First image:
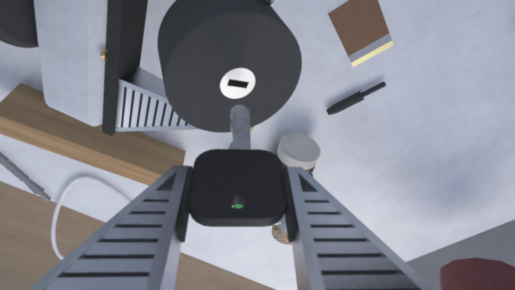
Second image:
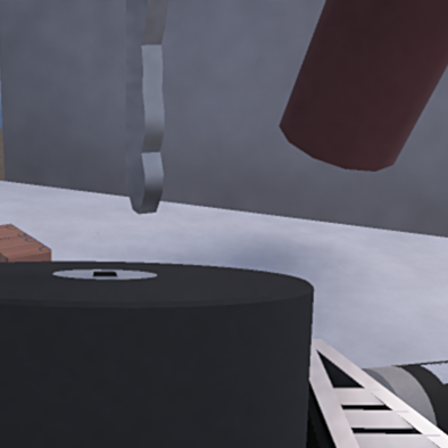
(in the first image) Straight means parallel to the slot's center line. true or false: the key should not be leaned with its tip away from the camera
true
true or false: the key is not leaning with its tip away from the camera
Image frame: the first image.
false
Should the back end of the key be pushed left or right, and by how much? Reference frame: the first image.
Right, 13°
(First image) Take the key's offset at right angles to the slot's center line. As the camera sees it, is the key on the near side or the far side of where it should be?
the far side
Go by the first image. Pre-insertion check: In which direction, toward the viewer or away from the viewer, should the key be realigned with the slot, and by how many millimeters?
Toward the viewer, 3.8 mm
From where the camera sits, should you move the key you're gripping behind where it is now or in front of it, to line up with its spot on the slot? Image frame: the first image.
In front
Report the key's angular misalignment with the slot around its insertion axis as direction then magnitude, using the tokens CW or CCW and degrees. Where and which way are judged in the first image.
CCW 17
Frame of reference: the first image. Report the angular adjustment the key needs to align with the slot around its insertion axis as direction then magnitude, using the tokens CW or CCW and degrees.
CW 17
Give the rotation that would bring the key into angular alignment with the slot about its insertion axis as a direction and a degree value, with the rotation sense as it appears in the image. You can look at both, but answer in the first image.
clockwise 17 deg
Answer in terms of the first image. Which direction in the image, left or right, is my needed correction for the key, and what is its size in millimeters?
Right, 3.2 mm
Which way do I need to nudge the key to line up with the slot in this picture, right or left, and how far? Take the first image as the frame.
Right, 3.2 mm
